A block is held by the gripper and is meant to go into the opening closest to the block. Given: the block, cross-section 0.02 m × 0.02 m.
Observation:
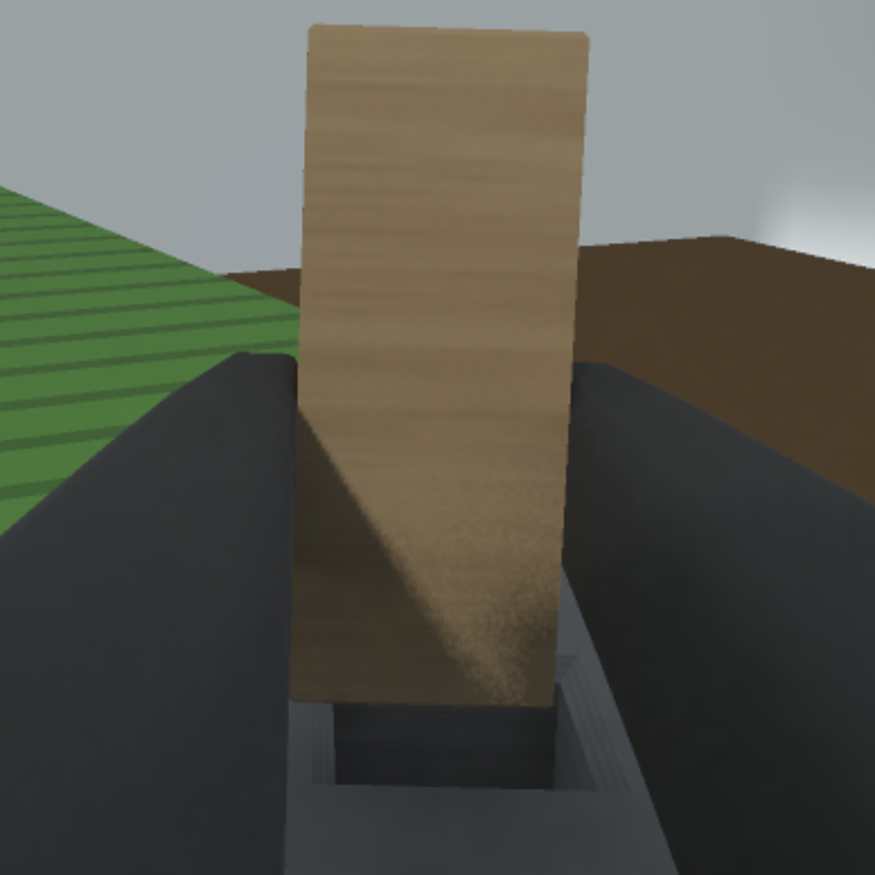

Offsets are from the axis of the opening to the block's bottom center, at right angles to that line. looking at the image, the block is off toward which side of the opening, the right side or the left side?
the left side
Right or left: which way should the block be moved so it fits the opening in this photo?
right
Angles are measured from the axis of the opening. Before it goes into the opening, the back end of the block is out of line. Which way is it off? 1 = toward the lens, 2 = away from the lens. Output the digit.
2
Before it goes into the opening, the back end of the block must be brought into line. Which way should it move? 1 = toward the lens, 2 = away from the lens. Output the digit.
1
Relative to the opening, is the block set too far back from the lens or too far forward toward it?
Too far forward toward the lens, 9.1 mm.
